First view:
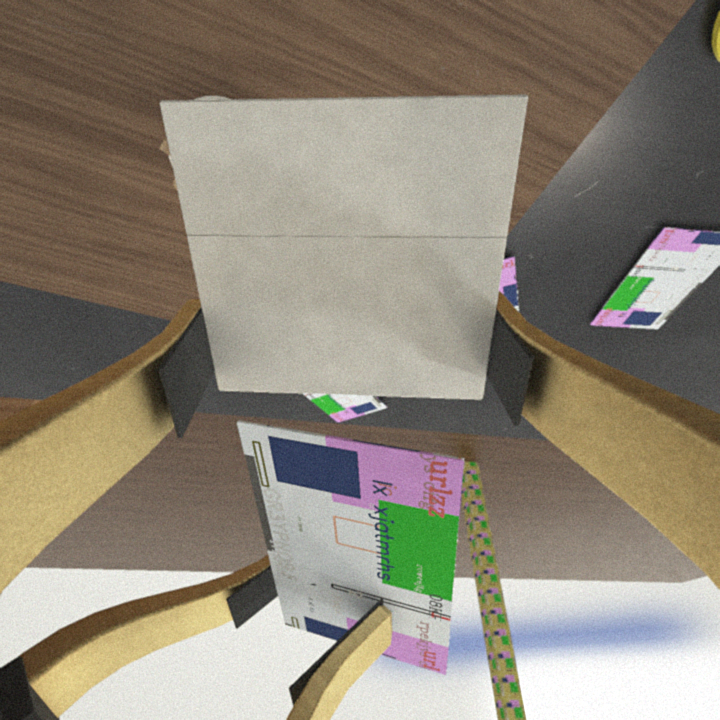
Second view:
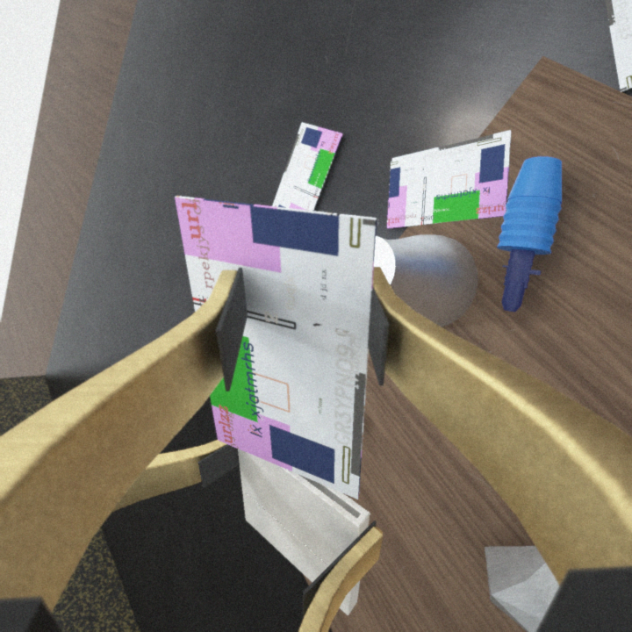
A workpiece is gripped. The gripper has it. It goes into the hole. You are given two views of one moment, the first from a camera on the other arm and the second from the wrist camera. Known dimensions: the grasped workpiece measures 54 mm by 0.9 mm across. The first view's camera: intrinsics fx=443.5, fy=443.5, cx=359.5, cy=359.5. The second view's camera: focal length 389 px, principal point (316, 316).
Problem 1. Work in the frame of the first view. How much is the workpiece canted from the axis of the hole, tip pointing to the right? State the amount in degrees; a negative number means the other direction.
-2
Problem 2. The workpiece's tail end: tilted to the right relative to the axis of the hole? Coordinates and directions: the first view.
yes
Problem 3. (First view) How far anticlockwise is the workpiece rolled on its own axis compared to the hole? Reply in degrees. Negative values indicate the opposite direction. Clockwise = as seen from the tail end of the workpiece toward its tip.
13
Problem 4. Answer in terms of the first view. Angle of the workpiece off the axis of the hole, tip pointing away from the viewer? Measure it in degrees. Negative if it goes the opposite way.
0
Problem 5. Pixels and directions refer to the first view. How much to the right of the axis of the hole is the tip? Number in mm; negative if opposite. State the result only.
-2.0
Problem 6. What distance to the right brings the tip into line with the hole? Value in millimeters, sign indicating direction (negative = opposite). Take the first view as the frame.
2.0
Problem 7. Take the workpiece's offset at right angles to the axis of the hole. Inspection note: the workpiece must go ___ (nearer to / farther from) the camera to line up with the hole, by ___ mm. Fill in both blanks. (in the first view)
Farther from, 7.4 mm
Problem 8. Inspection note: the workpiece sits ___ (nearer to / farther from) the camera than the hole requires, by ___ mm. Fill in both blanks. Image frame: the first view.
Nearer to, 7.4 mm
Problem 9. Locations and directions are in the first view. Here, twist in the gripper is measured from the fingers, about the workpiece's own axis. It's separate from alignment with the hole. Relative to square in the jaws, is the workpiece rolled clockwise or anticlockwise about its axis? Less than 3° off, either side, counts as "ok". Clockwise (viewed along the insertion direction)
clockwise
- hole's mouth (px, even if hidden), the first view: (349, 388)
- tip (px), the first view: (341, 438)
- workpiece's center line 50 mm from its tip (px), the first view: (354, 577)
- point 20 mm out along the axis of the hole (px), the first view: (351, 454)
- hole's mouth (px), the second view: (296, 467)
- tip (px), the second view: (282, 466)
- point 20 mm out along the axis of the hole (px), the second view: (295, 427)
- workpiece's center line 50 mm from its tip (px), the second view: (273, 339)
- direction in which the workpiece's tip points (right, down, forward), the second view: [0.01, 0.88, 0.47]
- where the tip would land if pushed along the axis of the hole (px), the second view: (283, 483)
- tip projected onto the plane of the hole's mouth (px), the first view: (340, 407)
